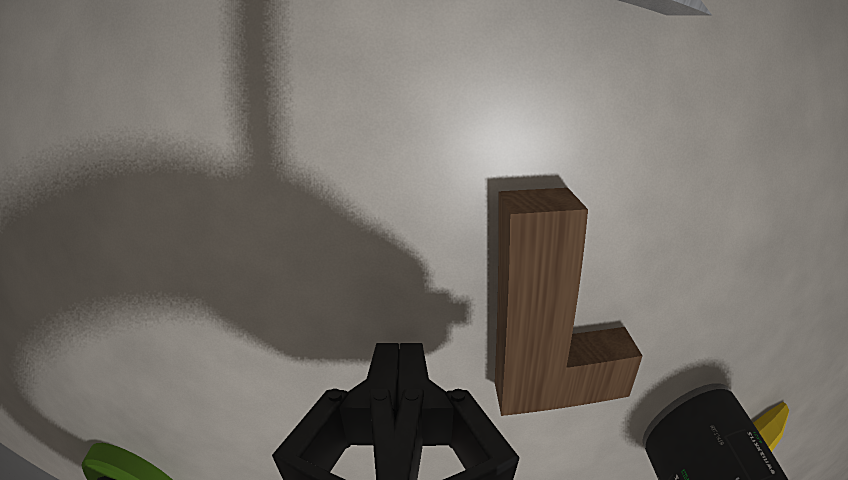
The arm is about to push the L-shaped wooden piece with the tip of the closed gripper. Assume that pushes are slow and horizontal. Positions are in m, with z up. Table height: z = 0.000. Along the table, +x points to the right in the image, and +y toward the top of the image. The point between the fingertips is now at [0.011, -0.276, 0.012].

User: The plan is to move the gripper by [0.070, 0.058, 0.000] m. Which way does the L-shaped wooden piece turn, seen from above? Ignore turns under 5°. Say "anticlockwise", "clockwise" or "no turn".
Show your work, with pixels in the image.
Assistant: The push goes from [400, 363] to [598, 228].
In the image, it goes mostly right.
The center of mass is at [552, 330].
The push's line passes above the center of mass.
Pushing right, above the center of mass, turns it clockwise.
Answer: clockwise

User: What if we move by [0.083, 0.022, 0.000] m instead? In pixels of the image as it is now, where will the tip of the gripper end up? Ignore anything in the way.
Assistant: [610, 311]
